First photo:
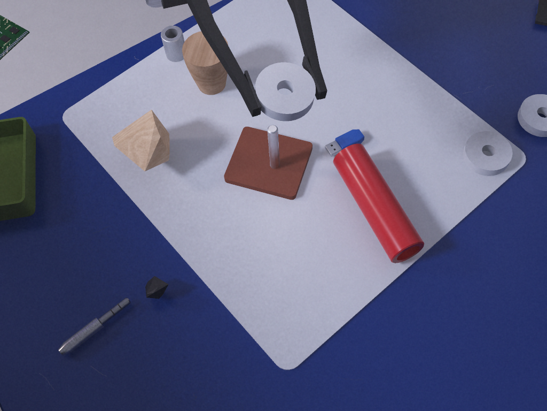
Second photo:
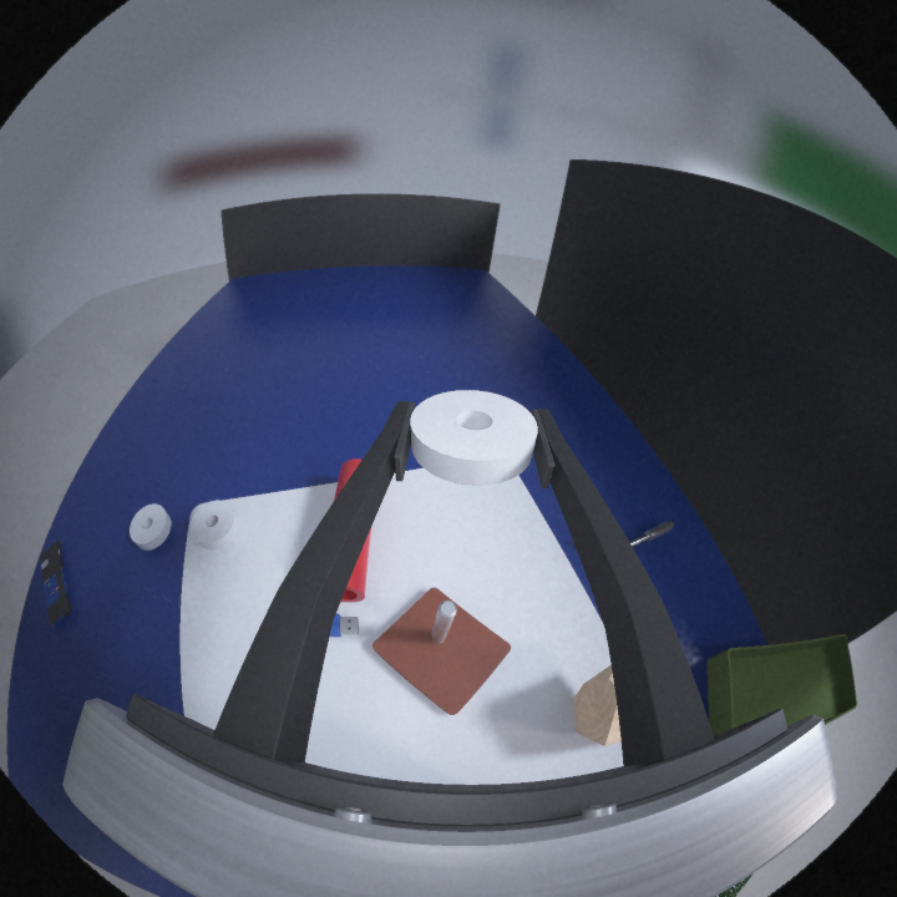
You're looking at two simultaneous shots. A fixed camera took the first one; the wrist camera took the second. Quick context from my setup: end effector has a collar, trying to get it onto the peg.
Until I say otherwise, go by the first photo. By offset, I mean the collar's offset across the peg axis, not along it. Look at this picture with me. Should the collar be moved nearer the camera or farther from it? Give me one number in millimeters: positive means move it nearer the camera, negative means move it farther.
-28.5 mm

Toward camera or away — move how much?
28.5 mm away from the camera.

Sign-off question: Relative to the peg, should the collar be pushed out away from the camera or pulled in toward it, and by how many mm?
Out away from the camera, 28.5 mm

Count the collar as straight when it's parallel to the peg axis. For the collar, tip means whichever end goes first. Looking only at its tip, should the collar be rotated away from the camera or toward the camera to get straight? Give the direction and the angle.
Toward the camera, 5°

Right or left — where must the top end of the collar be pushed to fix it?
It must be pushed to the left.

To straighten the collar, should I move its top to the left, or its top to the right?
Top to the left

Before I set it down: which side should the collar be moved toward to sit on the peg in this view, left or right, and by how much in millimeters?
Left, 10.5 millimeters

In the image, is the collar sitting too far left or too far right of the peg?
Right

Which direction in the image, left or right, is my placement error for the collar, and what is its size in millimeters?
Right, 10.5 mm
